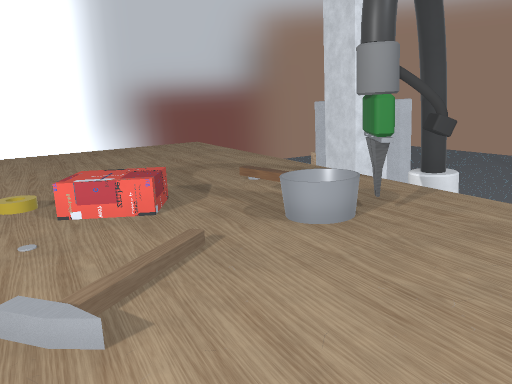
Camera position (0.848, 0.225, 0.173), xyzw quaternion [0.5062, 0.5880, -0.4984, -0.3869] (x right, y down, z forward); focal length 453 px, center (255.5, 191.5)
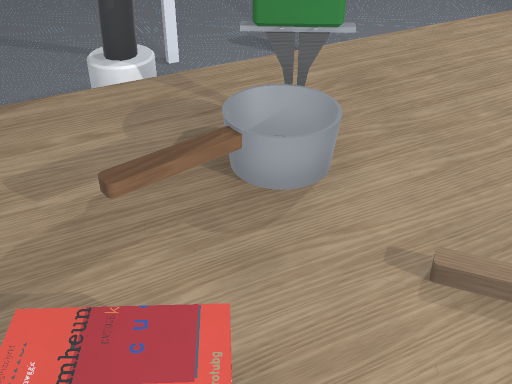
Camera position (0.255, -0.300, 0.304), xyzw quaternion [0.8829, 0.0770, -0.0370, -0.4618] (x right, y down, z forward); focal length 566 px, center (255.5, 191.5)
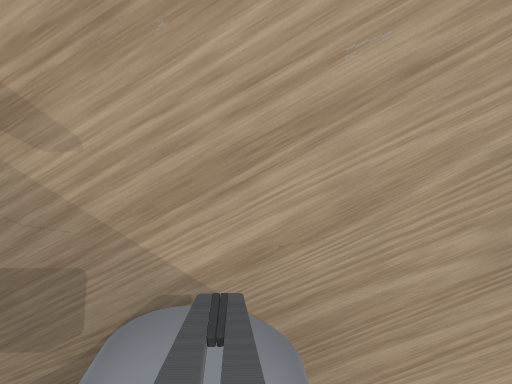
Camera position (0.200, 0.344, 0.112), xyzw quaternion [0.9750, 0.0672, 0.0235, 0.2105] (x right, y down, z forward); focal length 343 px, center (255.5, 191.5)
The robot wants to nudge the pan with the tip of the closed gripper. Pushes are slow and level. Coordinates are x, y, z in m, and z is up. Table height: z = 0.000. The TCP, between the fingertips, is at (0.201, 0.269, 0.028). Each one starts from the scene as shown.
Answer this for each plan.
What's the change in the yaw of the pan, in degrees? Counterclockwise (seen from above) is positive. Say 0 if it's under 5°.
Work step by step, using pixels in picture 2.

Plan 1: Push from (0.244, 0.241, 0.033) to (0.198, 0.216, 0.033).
Center of mass: (272, 143)
Path: (331, 112) to (284, 119)
Looking along the push, its line passes 0.028 m right of the center of mass.
Pushing on the right turns it counterclockwise.
Answer: 22

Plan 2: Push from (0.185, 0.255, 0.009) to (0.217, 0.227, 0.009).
Center of mass: (272, 143)
Path: (277, 122) to (303, 136)
Looking along the push, its line passes 0.052 m left of the center of mass.
Pushing on the left turns it clockwise.
Answer: -20
